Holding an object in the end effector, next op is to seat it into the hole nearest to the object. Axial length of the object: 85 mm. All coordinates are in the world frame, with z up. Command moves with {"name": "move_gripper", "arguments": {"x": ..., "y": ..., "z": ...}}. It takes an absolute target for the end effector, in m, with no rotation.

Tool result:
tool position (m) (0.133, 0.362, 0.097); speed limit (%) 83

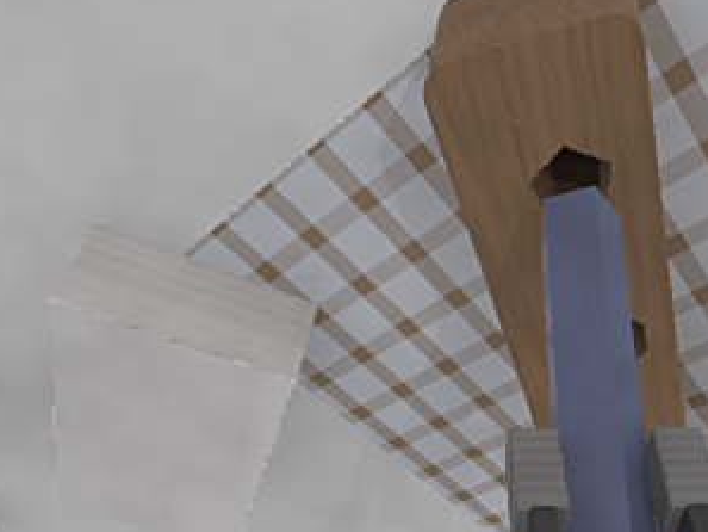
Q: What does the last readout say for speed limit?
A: 83%
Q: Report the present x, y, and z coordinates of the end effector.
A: (0.133, 0.362, 0.097)
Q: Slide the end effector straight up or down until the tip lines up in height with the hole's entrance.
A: {"name": "move_gripper", "arguments": {"x": 0.133, "y": 0.362, "z": 0.090}}
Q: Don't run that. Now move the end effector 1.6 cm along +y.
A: {"name": "move_gripper", "arguments": {"x": 0.133, "y": 0.378, "z": 0.097}}
